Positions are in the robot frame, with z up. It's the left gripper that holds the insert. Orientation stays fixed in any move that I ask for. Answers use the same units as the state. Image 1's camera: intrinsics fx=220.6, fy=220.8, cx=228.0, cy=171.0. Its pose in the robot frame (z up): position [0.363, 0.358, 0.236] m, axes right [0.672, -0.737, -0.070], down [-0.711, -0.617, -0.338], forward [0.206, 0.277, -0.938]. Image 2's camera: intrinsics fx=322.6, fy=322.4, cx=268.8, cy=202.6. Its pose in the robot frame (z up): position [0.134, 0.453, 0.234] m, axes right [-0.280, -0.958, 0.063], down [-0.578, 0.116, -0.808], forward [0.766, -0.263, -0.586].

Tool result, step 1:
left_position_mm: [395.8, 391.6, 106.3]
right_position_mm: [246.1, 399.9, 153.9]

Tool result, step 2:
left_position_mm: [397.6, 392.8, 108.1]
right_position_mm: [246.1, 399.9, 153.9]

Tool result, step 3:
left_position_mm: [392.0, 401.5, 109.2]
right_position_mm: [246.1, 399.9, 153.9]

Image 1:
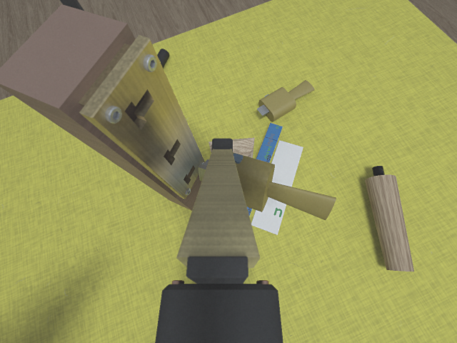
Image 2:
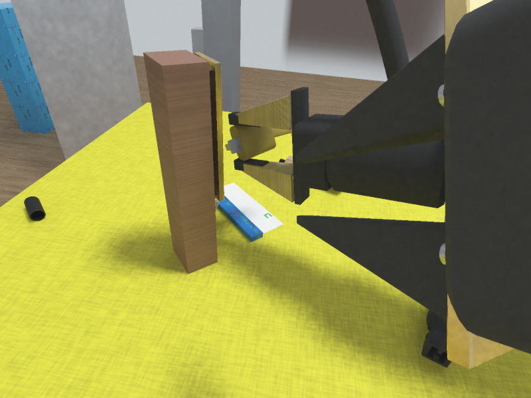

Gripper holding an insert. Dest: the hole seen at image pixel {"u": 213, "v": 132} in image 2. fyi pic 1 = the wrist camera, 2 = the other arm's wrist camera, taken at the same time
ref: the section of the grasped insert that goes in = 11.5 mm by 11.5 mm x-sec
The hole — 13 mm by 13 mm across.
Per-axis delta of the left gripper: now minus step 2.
[-5.6, 8.7, 1.1]
